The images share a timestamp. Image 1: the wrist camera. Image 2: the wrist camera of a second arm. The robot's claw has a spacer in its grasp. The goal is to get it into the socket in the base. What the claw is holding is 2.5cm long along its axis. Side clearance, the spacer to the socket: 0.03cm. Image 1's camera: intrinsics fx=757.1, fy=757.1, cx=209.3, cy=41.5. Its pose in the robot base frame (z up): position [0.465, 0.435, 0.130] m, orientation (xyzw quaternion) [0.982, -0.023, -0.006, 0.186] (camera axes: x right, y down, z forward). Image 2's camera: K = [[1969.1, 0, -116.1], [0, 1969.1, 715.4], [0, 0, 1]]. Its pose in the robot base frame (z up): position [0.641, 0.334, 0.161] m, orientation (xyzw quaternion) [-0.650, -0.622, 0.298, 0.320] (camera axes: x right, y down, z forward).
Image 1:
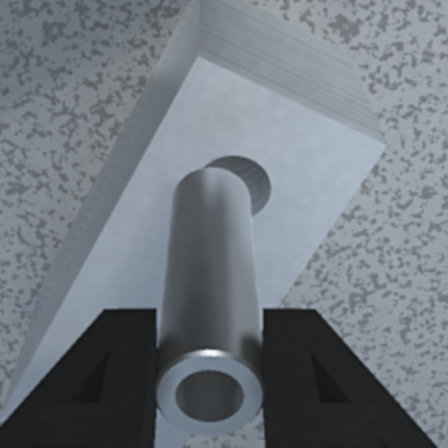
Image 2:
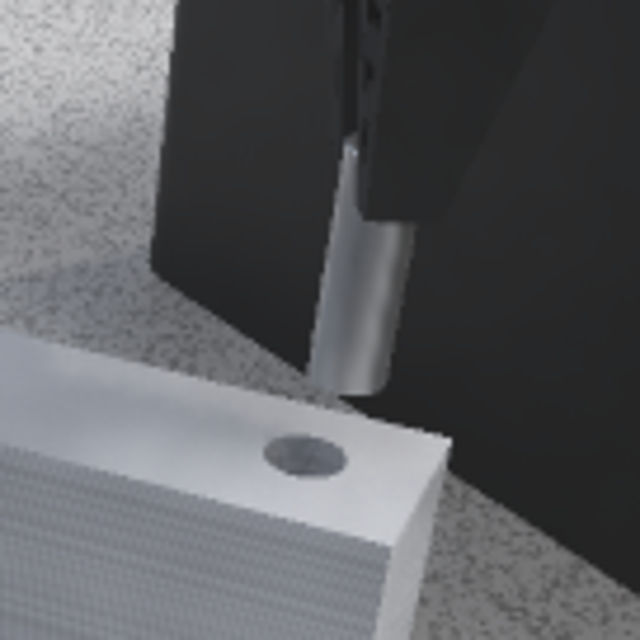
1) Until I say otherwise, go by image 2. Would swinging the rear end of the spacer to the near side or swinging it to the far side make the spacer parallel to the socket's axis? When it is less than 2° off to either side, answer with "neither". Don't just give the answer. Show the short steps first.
Leading end at (346, 377)
10 mm back along its center line: (362, 287)
If it were straight, that would be at (362, 287)
The difference has a component of 0.2 px to the far side
At about 4.37 px/mm, that's 0.2 / 4.37 = 0.0 mm
Its rear end leans asin(0.0 / 10) = 0° that way
Answer: neither

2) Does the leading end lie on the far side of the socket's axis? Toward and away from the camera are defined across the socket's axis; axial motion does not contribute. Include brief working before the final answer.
Image 2: leading end at (346, 377), socket at (305, 456)
Image 1: leading end at (211, 201), socket at (232, 189)
Let g be the gap along the axis, d the offset away from image 2's camera, and s the offset to the right in image 2
s ≈ 2.8 mm
In image 2 it looks 8.5 mm out along the axis: 0.87 g + 0.5 d = 8.5
In image 1 it looks -2.3 mm across the axis (right is positive): -0.95 d + 0.3 s = -2.3
Solving: g = 7.9 mm, d = 3.3 mm
Answer: Yes

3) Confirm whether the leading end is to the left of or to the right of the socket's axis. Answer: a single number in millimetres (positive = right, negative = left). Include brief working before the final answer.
Leading end at (346, 377), socket at (305, 456)
Gap along the axis ≈ 7.9 mm
Pushed straight in, it lands at (334, 444)
Its miss has a component of 27.4 px right
Scale that way ≈ 9.75 px/mm
Offset = 27.4 / 9.75 = 2.8 mm
Answer: 2.8
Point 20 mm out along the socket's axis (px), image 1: (238, 312)
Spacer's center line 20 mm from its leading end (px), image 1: (210, 346)
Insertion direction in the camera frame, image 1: [0.00, -0.37, 0.93]
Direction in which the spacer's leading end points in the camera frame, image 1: [0.01, -0.36, 0.93]
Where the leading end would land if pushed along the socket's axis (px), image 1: (211, 161)

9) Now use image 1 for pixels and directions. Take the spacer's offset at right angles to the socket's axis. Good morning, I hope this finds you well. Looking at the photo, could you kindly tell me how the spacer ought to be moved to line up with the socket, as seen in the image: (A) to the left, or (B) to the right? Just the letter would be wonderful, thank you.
B

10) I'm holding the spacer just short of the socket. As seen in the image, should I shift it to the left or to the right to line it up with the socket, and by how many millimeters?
To the right, 2.3 mm
